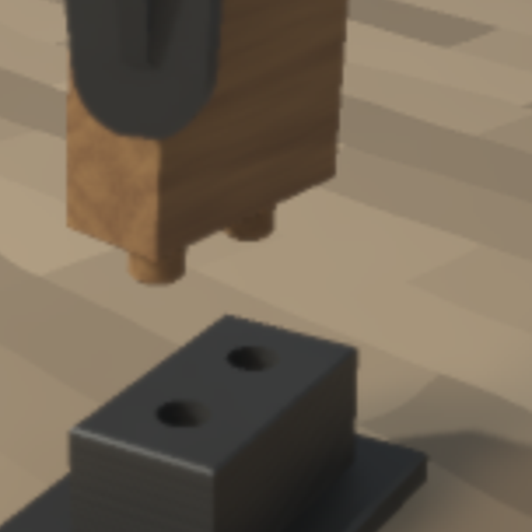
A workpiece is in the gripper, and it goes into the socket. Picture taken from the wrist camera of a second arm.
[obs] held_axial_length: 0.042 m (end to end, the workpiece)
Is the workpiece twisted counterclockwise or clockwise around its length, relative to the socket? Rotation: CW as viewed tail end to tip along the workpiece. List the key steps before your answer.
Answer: Across its tip, its midline runs from (182, 245) to (223, 261)
Matched to the socket, that would run from (180, 246) to (226, 260)
So it's rolled about 8° clockwise
Answer: Clockwise
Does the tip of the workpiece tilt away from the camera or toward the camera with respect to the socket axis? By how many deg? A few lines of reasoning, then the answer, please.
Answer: If it were straight, the workpiece would be seen about 66° from end-on
It's seen about 65° from end-on
Its tail end leans 66 - 65 = 1° toward the camera, so its tip points away from the camera
Answer: Away, 1 deg
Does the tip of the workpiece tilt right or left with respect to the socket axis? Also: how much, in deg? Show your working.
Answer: Tip at (202, 253)
10 mm back along its center line: (206, 174)
If it were straight, that would be at (202, 173)
The difference has a component of 3.8 px right
At about 8.75 px/mm, that's 3.8 / 8.75 = 0.4 mm
Its tail end leans asin(0.4 / 10) = 2° that way, so its tip points left
Answer: Left, 2 deg
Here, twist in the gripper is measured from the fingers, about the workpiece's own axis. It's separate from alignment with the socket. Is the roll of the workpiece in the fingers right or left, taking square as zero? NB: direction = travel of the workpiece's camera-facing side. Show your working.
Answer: Across its tip, its midline runs from (182, 245) to (223, 261)
Square in the fingers, that would run from (177, 248) to (228, 257)
So it's rolled about 22° left
Answer: Left
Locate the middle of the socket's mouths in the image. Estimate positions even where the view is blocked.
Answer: (219, 385)
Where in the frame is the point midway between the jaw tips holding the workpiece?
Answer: (203, 75)
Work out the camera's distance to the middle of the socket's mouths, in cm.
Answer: 22.1 cm
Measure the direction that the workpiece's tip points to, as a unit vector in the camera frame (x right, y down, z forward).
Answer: [-0.04, 0.91, 0.42]
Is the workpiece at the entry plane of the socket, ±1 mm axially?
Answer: No
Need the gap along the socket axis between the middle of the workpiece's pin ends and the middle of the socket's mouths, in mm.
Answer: 17.4 mm
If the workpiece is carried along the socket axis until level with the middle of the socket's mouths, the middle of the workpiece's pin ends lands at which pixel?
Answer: (203, 385)
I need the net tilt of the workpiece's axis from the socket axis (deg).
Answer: 3 deg
